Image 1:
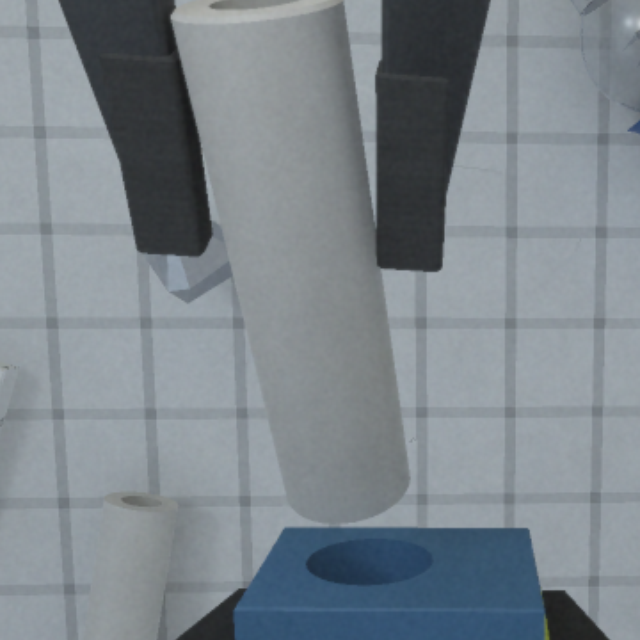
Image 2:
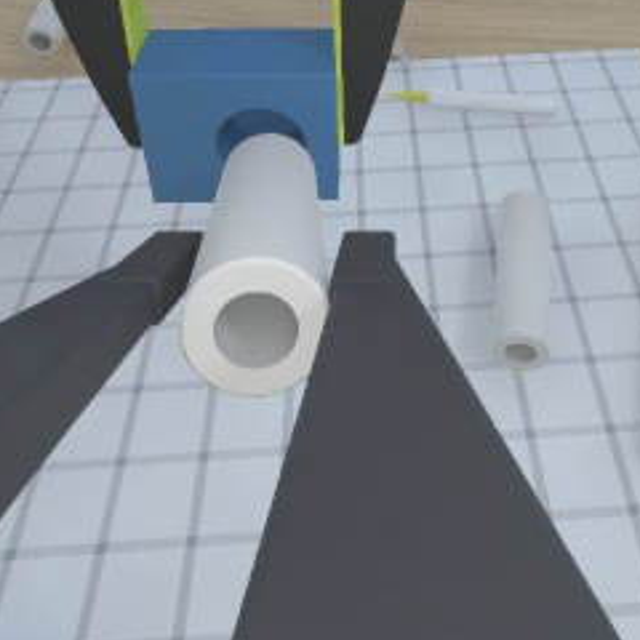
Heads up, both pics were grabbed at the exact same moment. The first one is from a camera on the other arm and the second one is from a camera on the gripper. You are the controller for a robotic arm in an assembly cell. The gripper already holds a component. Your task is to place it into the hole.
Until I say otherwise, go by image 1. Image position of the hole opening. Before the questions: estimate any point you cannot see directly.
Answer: (370, 560)

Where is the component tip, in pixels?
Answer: (348, 483)

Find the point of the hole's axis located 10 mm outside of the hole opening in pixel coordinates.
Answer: (369, 504)

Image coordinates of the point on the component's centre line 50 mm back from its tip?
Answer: (293, 192)

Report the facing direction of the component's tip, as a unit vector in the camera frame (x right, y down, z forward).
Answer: [0.07, 0.83, 0.56]

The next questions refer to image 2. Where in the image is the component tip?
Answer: (269, 178)

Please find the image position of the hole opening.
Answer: (261, 145)

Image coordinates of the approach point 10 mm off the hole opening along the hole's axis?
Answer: (257, 170)

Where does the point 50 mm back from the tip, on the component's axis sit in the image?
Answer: (262, 262)

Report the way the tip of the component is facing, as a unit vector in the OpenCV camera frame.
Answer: [-0.14, -0.22, 0.96]

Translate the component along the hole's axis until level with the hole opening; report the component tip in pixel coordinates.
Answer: (274, 142)

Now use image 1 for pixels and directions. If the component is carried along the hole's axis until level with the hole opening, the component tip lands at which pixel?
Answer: (350, 562)

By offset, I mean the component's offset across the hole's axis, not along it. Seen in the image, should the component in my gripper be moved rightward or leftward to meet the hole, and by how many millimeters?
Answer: Rightward, 3 mm

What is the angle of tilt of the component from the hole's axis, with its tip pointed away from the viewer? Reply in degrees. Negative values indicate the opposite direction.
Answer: 21
